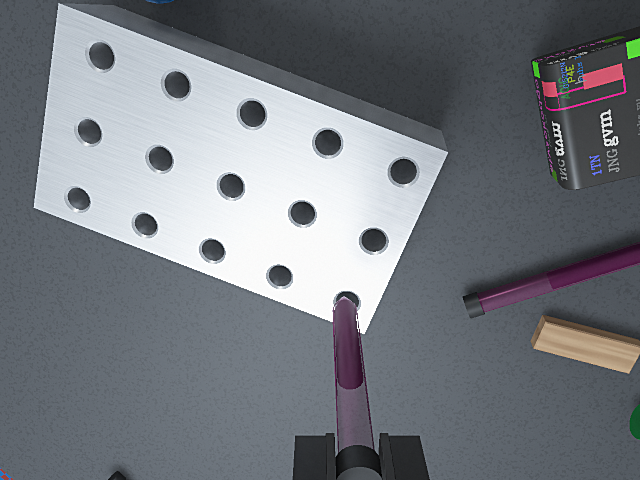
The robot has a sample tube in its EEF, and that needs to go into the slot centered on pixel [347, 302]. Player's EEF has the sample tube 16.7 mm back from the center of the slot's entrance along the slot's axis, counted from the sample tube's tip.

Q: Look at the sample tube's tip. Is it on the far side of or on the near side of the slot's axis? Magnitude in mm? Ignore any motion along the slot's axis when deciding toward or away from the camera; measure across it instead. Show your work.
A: Tip at (343, 299), slot at (347, 302)
Gap along the axis ≈ 16.7 mm
Pushed straight in, it lands at (348, 280)
Its miss has a component of 22.4 px to the near side
Scale that way ≈ 2.05 px/mm
Offset = 22.4 / 2.05 = 10.9 mm
Answer: Near side, 10.9 mm
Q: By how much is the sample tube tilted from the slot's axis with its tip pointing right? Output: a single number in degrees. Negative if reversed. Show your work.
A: Tip at (343, 299)
50 mm back along its center line: (350, 379)
If it were straight, that would be at (326, 376)
The difference has a component of 23.6 px right
At about 3.23 px/mm, that's 23.6 / 3.23 = 7.3 mm
Its tail end leans asin(7.3 / 50) = 8° that way, so its tip points left
Answer: -8
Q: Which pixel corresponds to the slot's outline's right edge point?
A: (358, 305)
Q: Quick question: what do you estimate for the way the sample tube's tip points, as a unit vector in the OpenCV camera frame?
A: [0.00, -0.40, 0.92]
